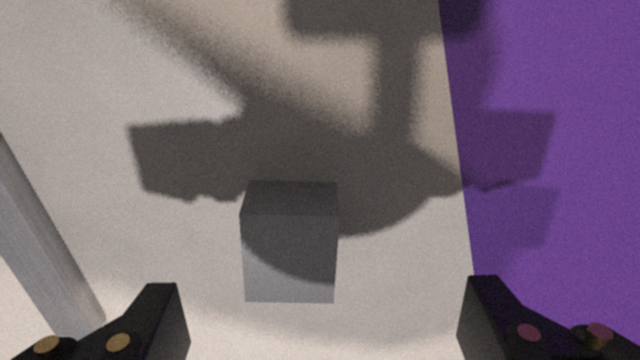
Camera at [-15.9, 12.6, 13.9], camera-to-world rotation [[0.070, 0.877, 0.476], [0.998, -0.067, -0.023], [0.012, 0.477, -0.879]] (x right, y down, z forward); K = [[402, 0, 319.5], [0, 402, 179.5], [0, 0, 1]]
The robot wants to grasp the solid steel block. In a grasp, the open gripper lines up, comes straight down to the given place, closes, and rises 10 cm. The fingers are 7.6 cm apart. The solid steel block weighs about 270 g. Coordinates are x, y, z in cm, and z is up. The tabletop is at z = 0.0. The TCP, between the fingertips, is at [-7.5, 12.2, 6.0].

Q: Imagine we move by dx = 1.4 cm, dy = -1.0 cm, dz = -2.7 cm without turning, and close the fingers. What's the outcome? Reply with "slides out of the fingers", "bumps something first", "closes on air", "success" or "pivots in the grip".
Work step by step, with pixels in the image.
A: Open fingertips: [187, 284] and [403, 279]
Their height above the table: 3.2 cm
Way in: clear.
Between the pads: nothing. They close 0.8 cm short of it.
Answer: closes on air
